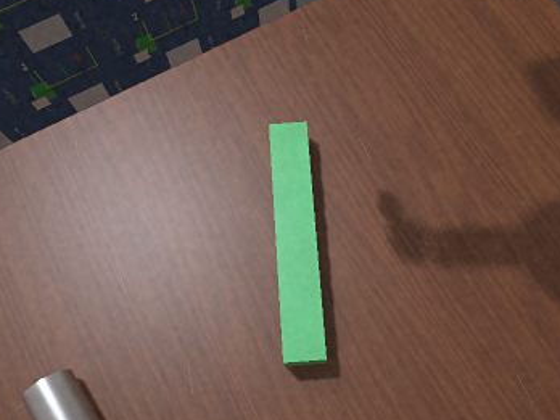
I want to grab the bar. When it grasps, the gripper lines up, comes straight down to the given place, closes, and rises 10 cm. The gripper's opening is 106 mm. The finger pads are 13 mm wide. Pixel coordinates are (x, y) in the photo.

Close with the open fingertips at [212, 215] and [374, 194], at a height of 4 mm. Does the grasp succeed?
Yes
